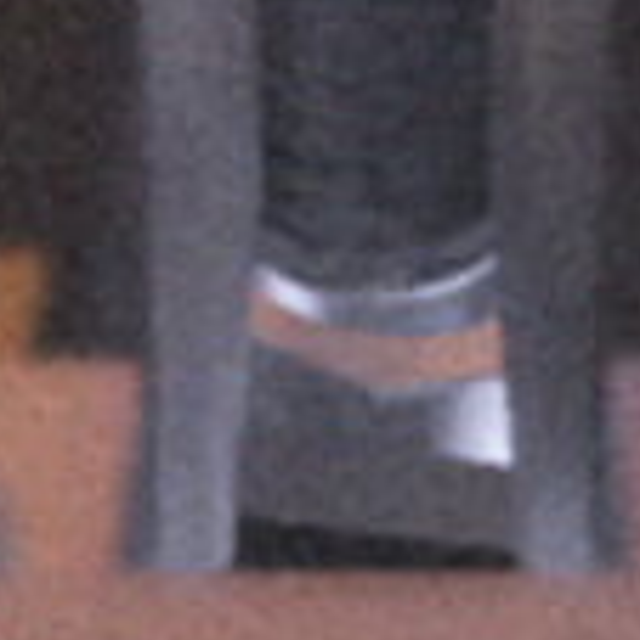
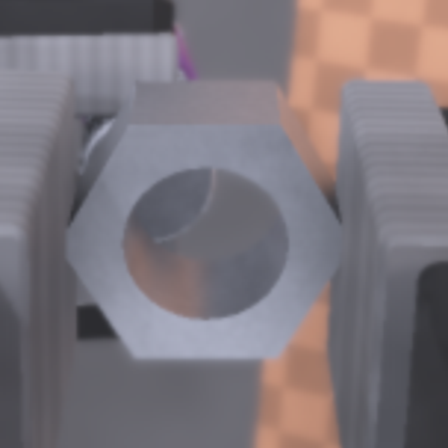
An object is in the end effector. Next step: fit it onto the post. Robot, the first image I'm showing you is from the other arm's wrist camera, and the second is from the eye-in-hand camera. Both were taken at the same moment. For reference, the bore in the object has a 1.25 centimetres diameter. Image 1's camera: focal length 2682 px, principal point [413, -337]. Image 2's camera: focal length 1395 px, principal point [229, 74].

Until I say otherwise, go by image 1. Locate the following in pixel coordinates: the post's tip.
[376, 231]

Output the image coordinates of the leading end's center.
[372, 264]

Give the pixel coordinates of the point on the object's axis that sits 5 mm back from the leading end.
[353, 360]

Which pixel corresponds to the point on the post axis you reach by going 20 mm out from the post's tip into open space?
[376, 607]

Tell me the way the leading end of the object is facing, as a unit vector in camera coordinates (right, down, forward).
[0.18, -0.95, -0.27]

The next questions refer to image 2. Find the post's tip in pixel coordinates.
[148, 177]

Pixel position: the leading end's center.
[207, 191]

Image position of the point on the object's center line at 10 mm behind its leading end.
[205, 244]

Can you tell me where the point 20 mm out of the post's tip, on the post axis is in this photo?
[155, 239]

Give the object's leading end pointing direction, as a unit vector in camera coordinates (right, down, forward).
[-0.01, -0.32, 0.95]

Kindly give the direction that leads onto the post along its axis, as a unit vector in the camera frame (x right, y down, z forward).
[-0.08, -0.15, 0.99]

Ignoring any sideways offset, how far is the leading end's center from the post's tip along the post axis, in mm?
4.7 mm

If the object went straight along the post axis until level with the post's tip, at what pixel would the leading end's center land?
[203, 178]

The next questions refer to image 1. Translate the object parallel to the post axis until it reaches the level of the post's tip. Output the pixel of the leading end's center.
[372, 174]

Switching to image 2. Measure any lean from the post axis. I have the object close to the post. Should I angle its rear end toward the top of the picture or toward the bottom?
Top

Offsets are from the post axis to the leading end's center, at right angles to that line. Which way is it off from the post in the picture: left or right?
Right

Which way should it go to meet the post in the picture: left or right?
Left

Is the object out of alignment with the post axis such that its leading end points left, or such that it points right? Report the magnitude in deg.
Right, 4°
